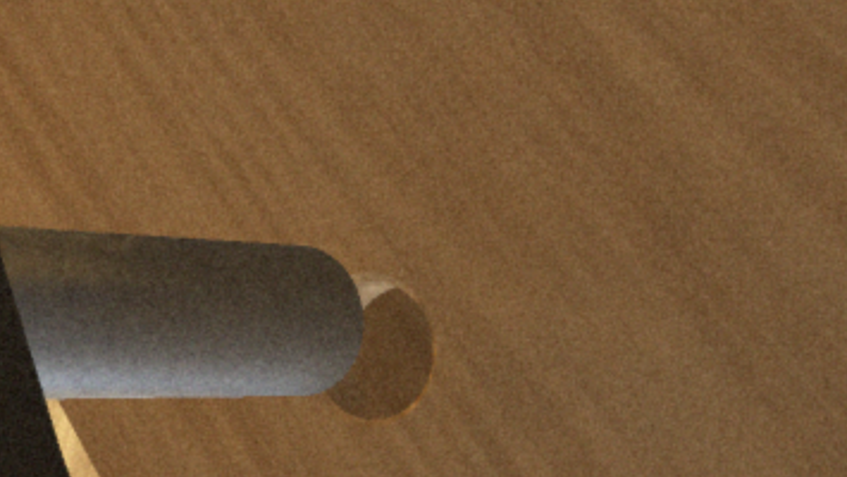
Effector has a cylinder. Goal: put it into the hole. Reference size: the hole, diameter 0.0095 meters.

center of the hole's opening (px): [366, 349]
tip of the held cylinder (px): [298, 320]
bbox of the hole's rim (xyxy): [308, 280, 428, 419]
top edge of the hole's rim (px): [371, 280]
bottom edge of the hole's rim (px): [361, 419]
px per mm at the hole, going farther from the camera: 12.8
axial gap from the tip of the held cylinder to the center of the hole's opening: 14.5 mm
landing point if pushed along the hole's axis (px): [436, 334]
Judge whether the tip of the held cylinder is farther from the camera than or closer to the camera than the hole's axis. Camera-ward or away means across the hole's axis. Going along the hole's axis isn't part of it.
closer
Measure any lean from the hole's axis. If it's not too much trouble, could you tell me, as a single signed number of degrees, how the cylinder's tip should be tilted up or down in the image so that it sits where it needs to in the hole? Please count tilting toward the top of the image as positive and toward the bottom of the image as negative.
-2.8°
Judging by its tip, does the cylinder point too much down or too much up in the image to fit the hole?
up
